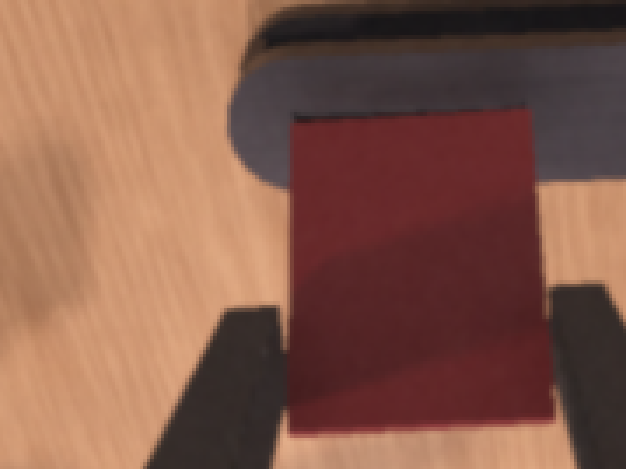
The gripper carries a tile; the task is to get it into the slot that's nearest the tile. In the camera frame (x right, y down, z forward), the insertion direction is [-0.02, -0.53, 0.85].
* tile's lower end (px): (410, 119)
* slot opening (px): (408, 117)
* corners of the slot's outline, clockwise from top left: (292, 111), (524, 102), (524, 122), (294, 131)
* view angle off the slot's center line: 24°
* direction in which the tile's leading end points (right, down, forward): [-0.04, -0.91, 0.41]
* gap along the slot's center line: 8.6 mm
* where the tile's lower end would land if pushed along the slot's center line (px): (410, 95)
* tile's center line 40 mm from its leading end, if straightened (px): (409, 269)
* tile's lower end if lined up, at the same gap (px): (408, 142)

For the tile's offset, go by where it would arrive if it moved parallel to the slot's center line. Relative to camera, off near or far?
Near

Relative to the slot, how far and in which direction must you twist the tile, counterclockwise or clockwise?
Twist it 2° clockwise.

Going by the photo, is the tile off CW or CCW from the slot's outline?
It's off 2° CCW.

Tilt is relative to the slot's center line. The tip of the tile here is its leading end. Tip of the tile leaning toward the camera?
Yes

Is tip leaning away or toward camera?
toward
